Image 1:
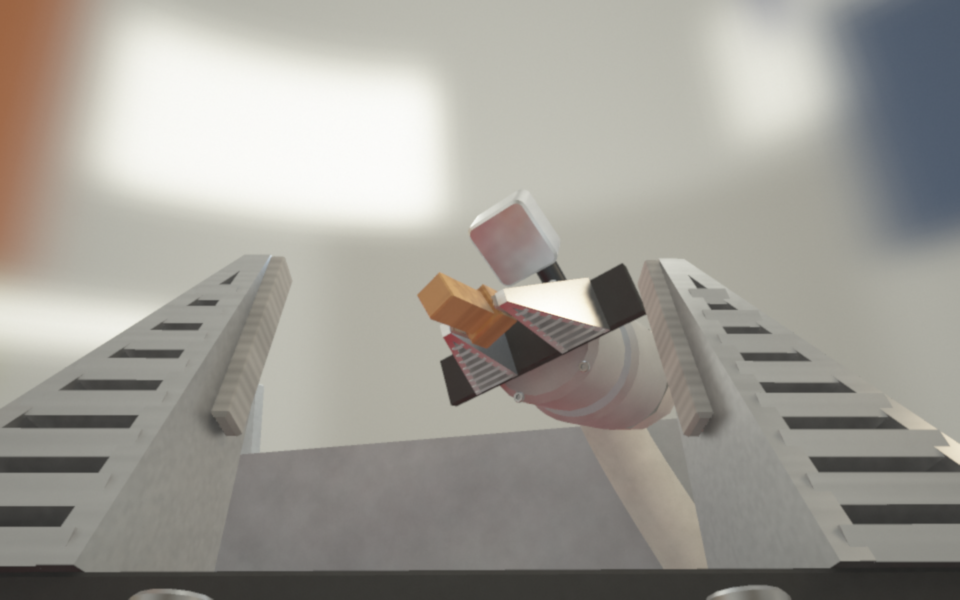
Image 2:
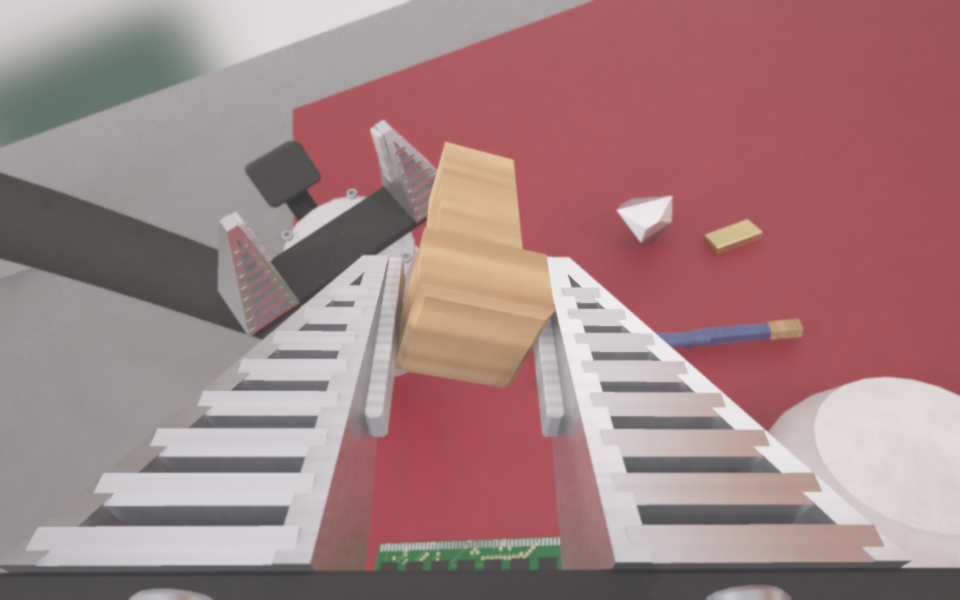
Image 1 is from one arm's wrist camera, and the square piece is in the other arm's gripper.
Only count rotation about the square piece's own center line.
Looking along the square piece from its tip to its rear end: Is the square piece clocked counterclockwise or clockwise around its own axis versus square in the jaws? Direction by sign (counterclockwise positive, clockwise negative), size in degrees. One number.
15
